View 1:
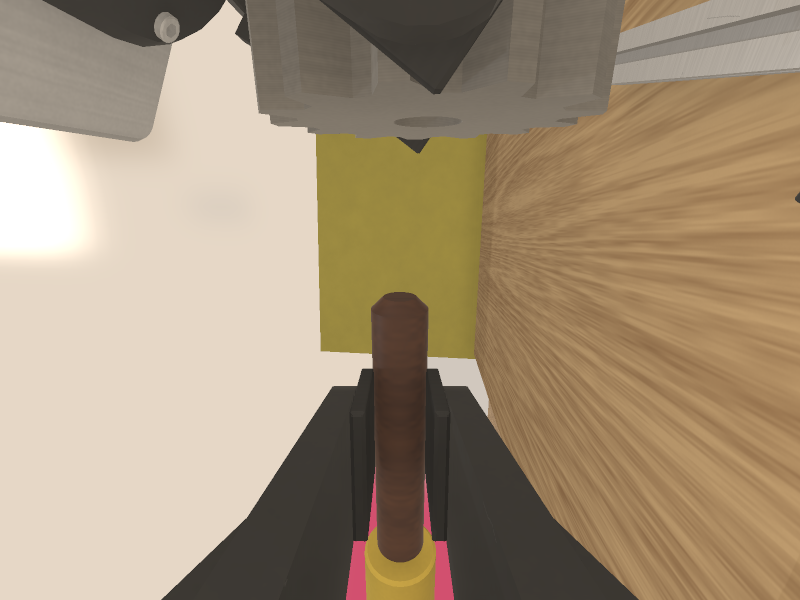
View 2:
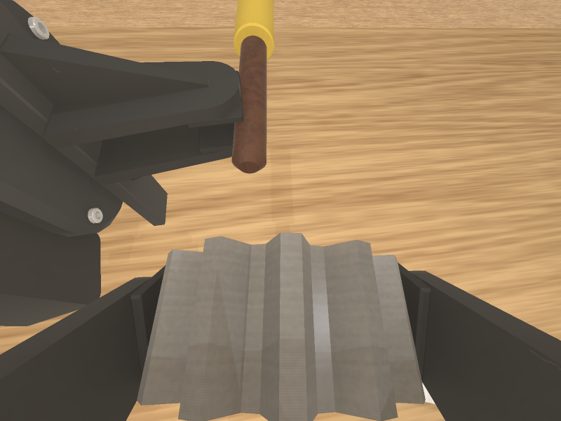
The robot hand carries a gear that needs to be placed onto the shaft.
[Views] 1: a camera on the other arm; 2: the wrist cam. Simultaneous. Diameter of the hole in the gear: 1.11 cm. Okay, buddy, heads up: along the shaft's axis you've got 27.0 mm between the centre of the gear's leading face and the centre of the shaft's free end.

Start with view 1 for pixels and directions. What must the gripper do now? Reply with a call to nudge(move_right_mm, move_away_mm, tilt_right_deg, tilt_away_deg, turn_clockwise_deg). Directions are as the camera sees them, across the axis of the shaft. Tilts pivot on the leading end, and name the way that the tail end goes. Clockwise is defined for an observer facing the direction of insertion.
nudge(-4.3, -8.1, 0, 2, 0)
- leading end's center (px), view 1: (427, 122)
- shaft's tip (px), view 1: (399, 296)
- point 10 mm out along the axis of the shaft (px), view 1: (399, 234)
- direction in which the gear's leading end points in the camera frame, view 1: [0.00, 0.95, 0.32]
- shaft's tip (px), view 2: (249, 167)
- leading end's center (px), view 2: (281, 271)
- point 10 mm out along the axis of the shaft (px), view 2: (247, 200)
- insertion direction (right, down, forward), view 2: [-0.02, -0.90, 0.44]
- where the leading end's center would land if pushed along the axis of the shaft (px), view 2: (278, 176)
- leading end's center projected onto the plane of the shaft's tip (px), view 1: (424, 284)
